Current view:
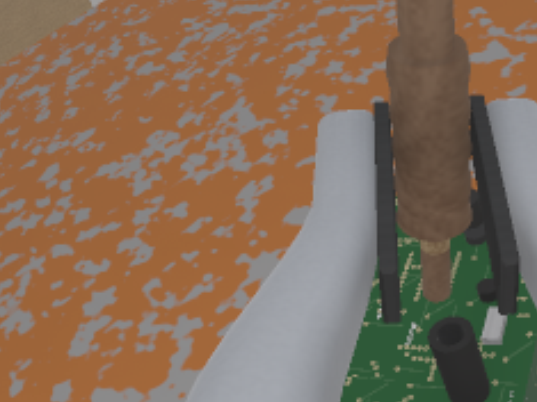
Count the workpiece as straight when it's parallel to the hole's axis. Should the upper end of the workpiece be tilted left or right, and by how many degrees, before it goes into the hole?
Left, 12 degrees
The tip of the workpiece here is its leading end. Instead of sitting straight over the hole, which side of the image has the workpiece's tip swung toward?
Left
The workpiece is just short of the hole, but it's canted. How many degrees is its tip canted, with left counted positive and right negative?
+12°
